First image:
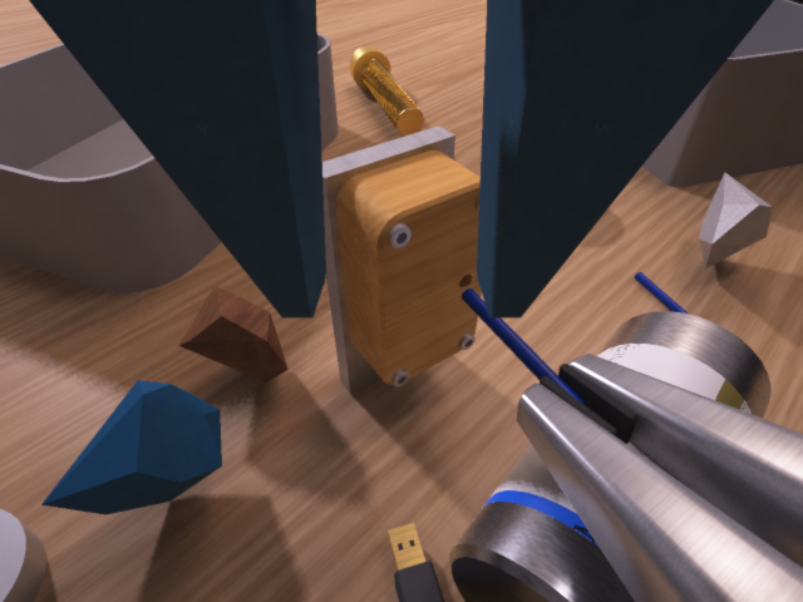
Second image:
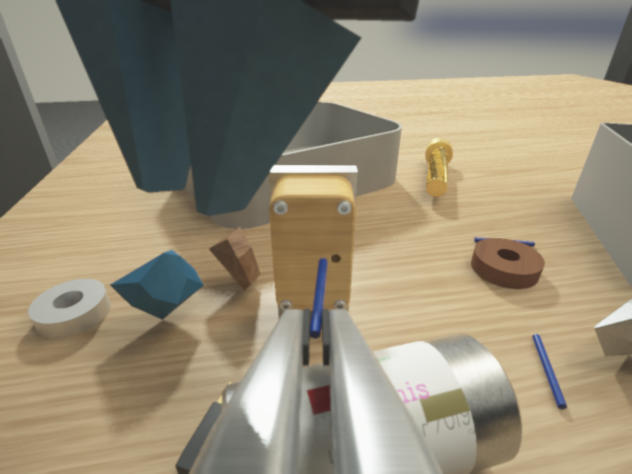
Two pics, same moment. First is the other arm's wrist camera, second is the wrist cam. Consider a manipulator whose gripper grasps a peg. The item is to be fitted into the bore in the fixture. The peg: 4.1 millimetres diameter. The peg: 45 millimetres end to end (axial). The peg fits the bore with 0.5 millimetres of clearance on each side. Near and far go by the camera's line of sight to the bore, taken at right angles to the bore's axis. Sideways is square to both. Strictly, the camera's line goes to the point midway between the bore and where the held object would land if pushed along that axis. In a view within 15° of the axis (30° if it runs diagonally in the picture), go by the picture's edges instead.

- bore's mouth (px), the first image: (466, 281)
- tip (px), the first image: (467, 294)
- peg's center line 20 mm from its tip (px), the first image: (510, 339)
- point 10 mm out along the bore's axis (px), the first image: (487, 299)
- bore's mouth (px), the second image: (335, 258)
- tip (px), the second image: (323, 261)
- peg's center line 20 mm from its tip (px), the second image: (319, 289)
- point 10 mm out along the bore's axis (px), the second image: (336, 271)
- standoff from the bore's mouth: 7.6 mm
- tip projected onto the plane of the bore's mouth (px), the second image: (322, 252)
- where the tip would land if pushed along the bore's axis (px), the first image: (450, 279)
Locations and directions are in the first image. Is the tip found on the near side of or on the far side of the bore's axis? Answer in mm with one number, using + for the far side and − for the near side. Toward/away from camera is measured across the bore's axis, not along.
-6.8
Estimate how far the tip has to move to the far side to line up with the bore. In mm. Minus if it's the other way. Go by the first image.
+6.8
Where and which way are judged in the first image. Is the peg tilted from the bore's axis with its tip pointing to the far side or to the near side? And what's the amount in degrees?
3° to the far side
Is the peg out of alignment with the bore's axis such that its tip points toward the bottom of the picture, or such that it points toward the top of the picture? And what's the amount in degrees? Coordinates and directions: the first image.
4° up
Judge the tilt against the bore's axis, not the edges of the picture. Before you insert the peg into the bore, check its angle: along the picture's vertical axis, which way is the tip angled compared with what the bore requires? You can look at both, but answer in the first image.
Up
